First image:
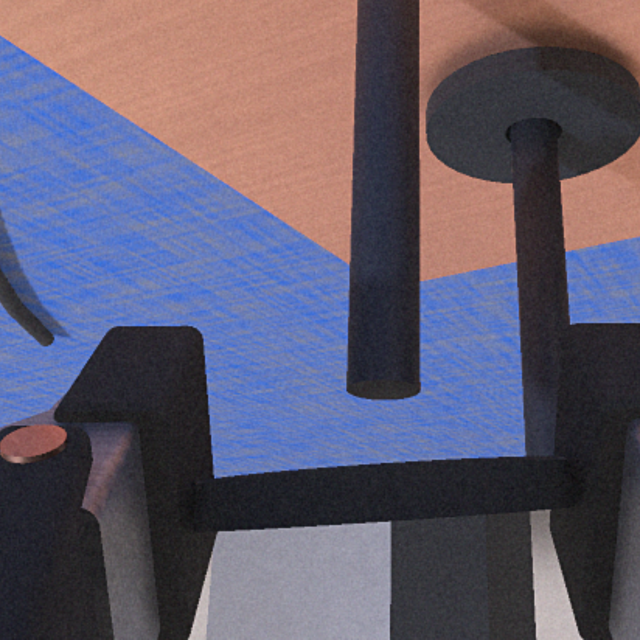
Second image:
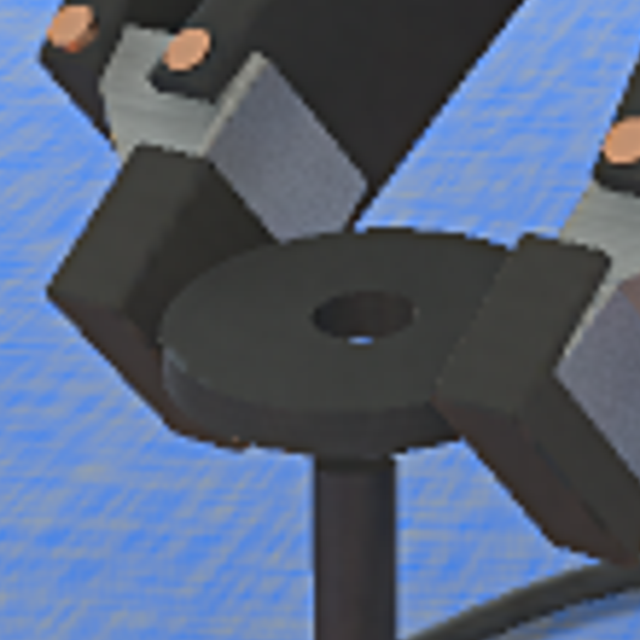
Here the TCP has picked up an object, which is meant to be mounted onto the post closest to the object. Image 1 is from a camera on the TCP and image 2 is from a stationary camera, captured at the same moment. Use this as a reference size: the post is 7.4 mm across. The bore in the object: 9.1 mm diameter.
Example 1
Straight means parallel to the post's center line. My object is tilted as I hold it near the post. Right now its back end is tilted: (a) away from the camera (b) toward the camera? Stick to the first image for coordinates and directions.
a
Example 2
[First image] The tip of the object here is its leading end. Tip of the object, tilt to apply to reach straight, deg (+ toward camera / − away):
-9.0°
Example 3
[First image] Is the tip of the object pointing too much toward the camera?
Yes
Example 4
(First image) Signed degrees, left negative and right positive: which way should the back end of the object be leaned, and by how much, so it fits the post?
-4.5°
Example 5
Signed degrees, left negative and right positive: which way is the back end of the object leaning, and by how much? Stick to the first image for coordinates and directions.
+4.5°
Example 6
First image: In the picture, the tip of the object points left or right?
left
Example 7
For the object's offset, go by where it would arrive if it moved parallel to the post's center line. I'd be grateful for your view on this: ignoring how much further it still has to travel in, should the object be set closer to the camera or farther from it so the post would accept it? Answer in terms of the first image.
farther
